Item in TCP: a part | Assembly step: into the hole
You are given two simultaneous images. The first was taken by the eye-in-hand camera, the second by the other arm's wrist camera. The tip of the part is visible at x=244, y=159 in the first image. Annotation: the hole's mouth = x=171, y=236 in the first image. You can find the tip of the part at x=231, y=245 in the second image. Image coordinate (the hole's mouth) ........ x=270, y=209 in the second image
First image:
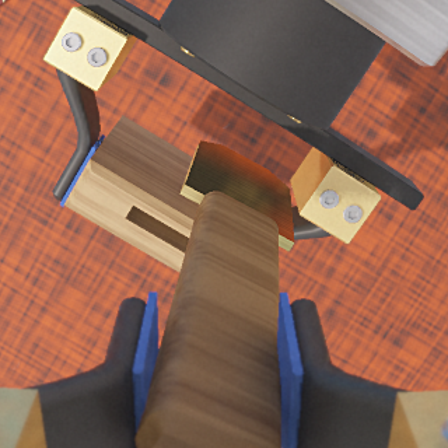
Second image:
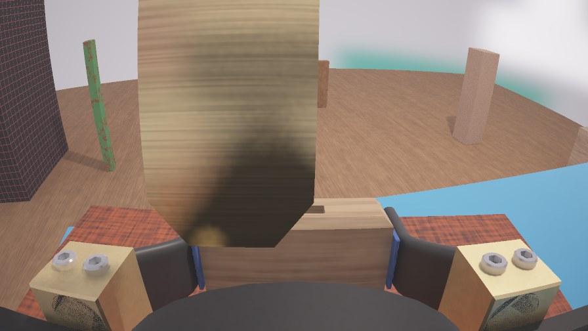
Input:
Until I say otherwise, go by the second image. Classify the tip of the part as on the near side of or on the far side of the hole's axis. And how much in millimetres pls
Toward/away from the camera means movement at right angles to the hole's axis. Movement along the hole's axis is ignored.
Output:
32 mm to the near side
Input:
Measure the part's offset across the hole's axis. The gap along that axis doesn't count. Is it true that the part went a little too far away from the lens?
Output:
No
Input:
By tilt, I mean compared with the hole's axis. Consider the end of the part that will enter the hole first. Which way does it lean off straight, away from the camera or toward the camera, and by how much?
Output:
Toward the camera, 1.6°
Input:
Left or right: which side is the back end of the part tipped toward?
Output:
Right
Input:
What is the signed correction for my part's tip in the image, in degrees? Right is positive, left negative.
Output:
1.5°
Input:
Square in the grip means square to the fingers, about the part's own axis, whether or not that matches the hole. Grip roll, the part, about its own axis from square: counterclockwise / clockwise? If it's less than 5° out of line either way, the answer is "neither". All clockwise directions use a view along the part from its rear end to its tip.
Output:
Clockwise
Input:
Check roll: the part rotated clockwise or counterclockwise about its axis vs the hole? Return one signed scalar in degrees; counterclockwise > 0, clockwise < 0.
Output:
3.5
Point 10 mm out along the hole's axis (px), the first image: x=168, y=250
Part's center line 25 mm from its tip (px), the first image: x=241, y=190
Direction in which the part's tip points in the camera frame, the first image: [0.07, -0.34, 0.94]
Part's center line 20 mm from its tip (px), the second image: x=226, y=122
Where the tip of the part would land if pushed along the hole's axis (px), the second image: x=236, y=288
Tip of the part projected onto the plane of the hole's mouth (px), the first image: x=244, y=150
